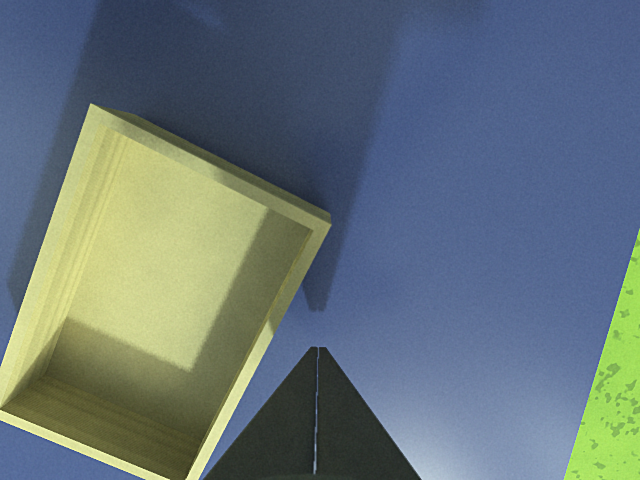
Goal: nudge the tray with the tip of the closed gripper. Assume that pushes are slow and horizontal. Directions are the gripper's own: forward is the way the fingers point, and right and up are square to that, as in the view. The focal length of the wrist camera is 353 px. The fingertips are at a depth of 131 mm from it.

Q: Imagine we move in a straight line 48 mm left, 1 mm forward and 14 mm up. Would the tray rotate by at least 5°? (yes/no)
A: no

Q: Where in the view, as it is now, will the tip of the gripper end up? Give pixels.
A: [187, 318]

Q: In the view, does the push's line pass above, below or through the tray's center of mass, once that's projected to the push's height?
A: Through it
